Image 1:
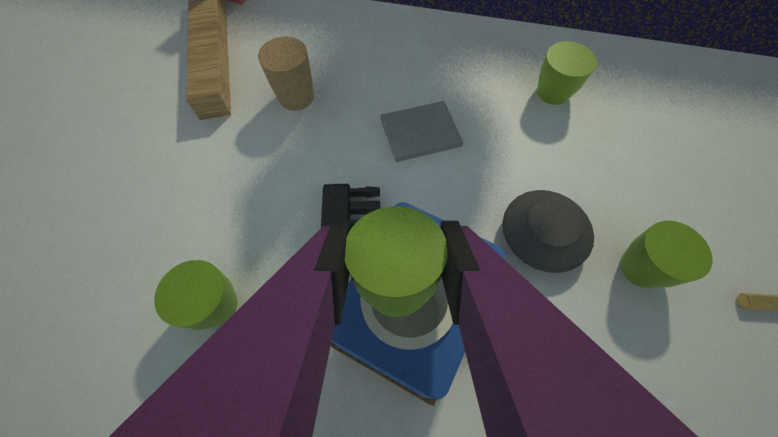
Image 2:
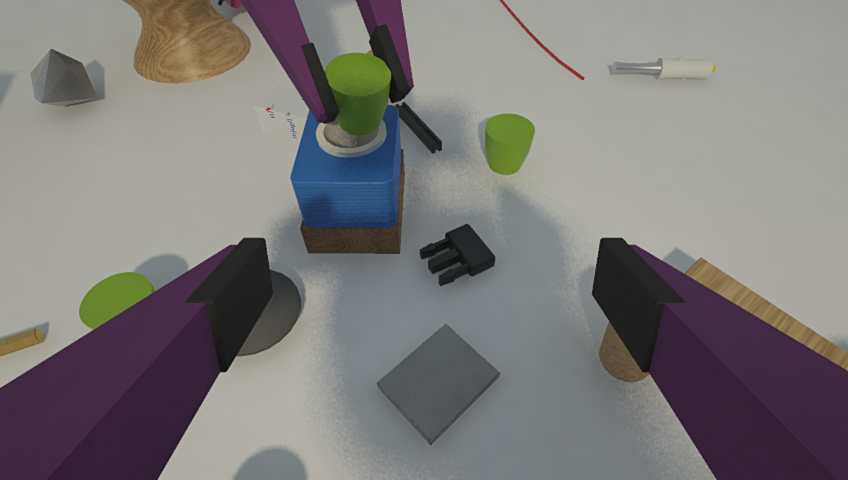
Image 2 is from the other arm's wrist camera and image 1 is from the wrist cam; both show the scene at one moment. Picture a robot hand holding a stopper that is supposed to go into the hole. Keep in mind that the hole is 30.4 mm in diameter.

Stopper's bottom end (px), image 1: (397, 287)
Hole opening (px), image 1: (409, 297)
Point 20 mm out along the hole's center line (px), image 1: (412, 283)
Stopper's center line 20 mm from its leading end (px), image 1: (396, 263)
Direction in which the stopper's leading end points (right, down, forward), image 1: [0.03, 0.56, 0.83]
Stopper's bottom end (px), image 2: (359, 120)
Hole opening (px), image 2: (351, 130)
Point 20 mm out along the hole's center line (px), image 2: (346, 98)
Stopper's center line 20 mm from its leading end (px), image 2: (358, 90)
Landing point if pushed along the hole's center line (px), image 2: (360, 129)
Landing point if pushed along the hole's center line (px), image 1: (396, 291)
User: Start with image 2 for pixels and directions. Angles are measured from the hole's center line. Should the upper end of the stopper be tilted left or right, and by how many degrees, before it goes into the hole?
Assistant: Left, 4.4 degrees
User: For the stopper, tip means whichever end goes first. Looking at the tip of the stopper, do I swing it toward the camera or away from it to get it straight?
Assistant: Toward
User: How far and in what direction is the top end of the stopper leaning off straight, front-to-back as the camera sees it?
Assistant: 8.0° toward the camera
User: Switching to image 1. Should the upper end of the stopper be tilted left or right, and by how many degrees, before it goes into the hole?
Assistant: Right, 1.8 degrees
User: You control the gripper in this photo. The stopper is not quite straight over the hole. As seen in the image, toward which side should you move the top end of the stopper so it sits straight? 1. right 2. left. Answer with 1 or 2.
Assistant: 1
